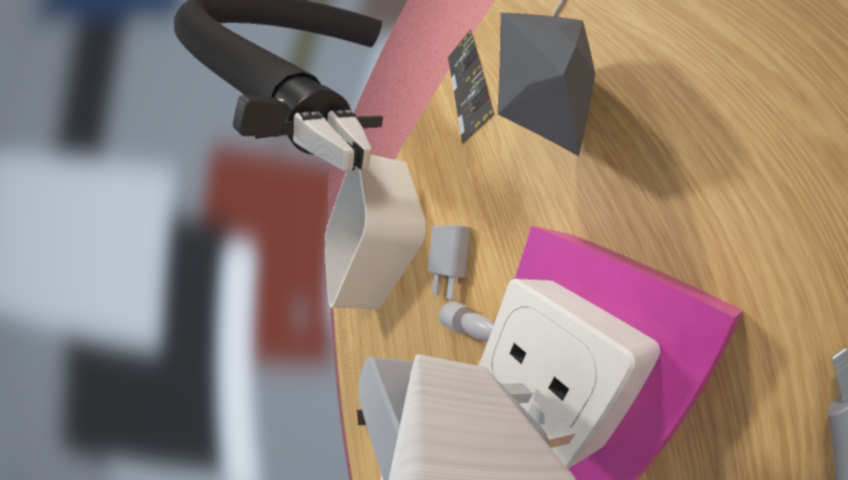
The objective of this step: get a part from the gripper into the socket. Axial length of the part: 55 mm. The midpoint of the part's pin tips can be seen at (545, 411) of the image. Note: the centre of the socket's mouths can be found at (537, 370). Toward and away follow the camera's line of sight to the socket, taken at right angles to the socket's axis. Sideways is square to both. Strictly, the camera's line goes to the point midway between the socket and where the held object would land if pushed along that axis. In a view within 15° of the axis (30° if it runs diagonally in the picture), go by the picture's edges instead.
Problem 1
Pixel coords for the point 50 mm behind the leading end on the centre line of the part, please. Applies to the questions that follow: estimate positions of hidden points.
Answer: (395, 418)
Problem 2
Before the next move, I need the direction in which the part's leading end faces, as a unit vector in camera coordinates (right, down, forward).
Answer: [0.90, 0.23, 0.37]
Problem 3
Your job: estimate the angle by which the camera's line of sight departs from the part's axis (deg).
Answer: 43°
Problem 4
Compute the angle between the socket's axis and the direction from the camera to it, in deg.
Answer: 42°
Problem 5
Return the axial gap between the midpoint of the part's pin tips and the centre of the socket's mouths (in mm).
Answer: 5.7 mm
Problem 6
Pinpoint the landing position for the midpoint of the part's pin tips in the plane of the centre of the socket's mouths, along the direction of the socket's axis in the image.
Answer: (556, 407)
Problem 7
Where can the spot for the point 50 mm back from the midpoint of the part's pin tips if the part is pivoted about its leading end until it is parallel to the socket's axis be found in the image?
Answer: (399, 450)
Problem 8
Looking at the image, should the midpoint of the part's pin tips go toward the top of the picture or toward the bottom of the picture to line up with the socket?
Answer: Up
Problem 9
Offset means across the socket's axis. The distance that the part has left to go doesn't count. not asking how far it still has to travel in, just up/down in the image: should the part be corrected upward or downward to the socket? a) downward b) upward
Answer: b
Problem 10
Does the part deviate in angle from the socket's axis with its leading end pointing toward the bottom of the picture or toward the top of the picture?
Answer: Down
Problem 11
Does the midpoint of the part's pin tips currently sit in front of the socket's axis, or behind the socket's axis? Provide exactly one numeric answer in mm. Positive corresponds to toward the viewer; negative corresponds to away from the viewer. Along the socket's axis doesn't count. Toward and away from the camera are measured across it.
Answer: 4.5
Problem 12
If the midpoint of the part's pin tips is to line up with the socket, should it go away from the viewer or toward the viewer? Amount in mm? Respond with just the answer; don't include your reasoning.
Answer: Away, 4.5 mm
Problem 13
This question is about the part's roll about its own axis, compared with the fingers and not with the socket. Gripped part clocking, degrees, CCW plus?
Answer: +5°
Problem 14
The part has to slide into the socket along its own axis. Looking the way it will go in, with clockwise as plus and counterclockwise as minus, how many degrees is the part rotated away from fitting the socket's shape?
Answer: -4°
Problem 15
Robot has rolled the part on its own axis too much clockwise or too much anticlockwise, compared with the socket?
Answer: anticlockwise
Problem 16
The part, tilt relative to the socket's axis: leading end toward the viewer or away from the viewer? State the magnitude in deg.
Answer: Toward, 1°
